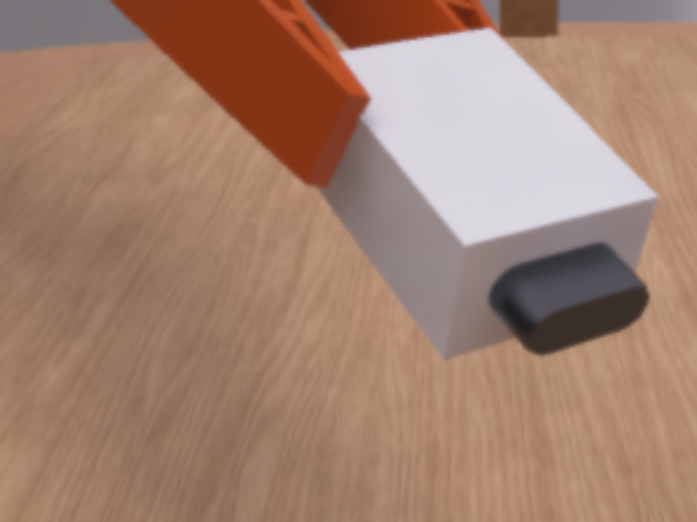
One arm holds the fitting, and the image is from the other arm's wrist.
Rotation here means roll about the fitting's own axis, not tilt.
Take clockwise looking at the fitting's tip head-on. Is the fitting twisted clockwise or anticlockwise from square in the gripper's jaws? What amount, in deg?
anticlockwise, 21.1 degrees
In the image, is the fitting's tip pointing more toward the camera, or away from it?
toward
